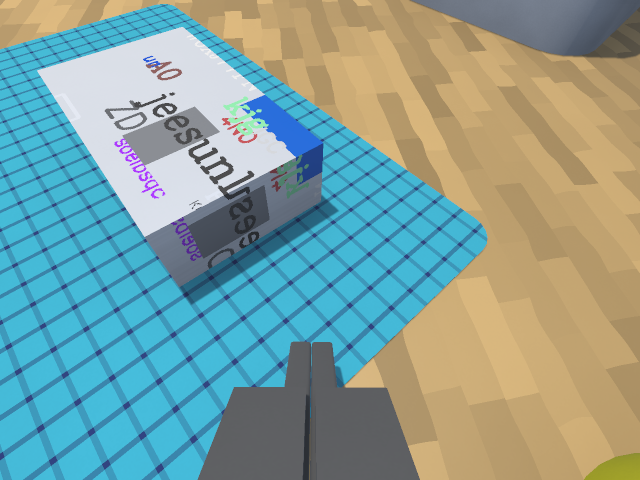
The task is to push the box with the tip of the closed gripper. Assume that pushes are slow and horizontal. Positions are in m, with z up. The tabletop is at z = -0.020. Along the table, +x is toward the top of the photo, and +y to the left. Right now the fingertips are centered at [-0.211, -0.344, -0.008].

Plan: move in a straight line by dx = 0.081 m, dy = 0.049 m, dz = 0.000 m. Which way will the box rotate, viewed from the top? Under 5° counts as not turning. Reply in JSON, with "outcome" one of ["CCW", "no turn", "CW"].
{"outcome": "no turn"}

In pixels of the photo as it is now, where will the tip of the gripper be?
[205, 174]

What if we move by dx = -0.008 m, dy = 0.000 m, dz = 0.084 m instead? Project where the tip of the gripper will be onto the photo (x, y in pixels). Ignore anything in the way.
[313, 202]
